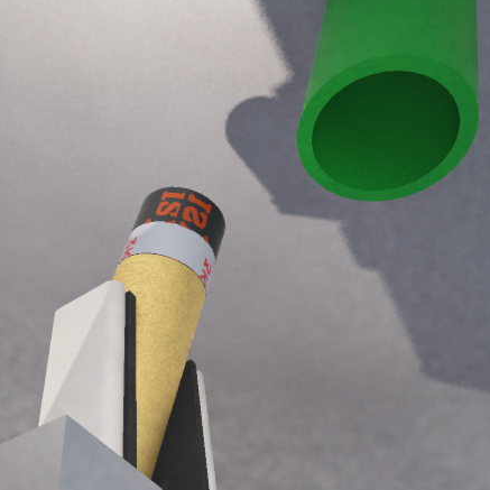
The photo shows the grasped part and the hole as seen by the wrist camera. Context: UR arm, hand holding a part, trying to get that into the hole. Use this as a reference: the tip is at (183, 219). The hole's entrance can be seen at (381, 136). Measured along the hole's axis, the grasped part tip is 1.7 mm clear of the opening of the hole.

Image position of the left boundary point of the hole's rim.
(314, 125)

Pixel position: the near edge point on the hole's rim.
(409, 71)

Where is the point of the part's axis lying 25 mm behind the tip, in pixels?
(139, 345)

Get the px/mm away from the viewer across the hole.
7.4

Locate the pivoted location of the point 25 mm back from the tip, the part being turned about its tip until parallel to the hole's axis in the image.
(140, 342)

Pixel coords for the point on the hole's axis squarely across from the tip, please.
(380, 145)

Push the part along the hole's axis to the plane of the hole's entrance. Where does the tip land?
(185, 212)

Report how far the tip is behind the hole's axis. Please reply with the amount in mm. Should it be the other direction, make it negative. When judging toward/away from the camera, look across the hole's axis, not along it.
19.1

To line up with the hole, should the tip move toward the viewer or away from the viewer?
Toward

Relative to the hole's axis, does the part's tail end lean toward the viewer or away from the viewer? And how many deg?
Away, 2°

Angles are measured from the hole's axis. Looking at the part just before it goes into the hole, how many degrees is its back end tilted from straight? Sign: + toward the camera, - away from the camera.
-2°

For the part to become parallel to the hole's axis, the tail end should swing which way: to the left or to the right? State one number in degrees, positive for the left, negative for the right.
-1

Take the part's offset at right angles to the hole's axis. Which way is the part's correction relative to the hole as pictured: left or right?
Right
